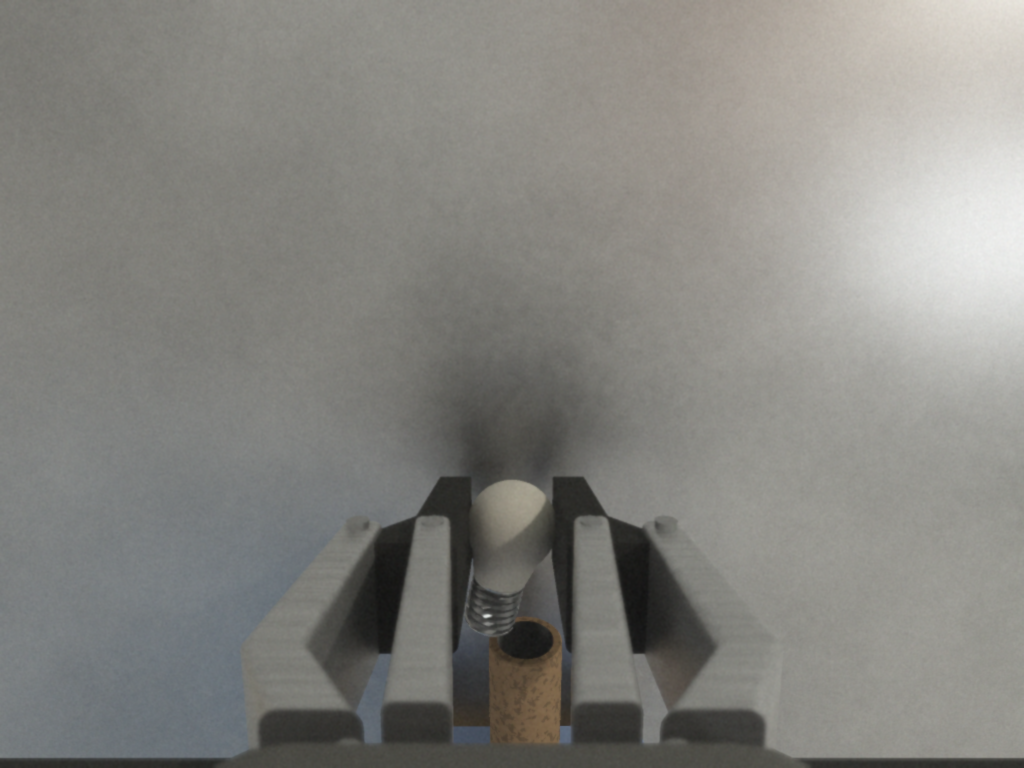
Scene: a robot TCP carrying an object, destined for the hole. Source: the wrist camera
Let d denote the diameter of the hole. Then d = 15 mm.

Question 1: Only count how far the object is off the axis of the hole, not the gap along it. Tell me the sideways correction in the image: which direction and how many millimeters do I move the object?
Right, 9.7 mm

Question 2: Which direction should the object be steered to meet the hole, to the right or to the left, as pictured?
It should be steered to the right.

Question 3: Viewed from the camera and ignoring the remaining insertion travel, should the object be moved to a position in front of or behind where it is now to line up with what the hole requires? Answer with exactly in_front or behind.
in_front

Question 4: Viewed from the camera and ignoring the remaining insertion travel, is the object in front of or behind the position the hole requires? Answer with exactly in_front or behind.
behind

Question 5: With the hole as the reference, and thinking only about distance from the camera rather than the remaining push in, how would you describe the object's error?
Further from the camera than the target

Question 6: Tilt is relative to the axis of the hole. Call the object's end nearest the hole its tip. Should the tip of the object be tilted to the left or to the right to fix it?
The tip should be tilted to the right.

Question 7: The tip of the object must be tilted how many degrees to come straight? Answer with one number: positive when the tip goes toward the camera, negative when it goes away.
+2°
